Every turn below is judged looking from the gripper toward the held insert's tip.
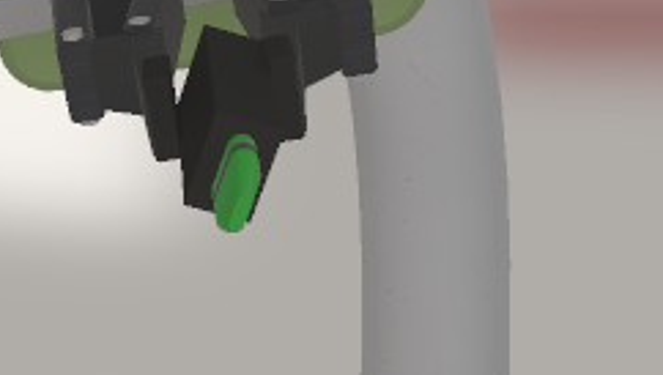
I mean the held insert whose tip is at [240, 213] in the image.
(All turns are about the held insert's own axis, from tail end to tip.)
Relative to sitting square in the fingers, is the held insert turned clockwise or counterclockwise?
Counterclockwise
